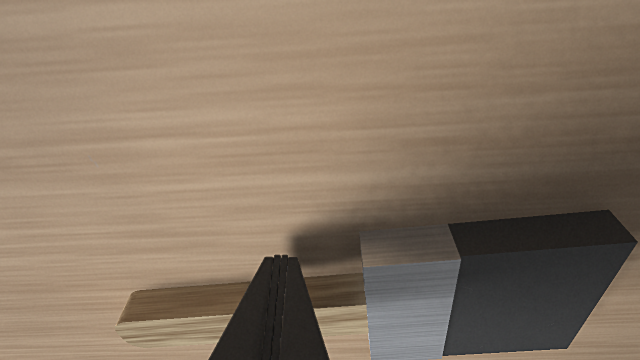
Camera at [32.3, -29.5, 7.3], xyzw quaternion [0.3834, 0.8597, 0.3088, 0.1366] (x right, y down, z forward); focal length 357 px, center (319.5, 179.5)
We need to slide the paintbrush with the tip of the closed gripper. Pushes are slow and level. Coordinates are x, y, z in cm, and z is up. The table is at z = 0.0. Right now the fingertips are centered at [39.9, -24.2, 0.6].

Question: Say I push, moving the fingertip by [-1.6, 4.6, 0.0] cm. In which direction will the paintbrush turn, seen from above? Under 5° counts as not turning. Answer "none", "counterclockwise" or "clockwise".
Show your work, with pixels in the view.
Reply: The push goes from [282, 270] to [415, 304].
In the view, it goes mostly right.
The center of mass is at [395, 301].
The push's line passes through the center of mass.
Pushing right, through the center of mass, slides it with almost no turn.
Answer: none
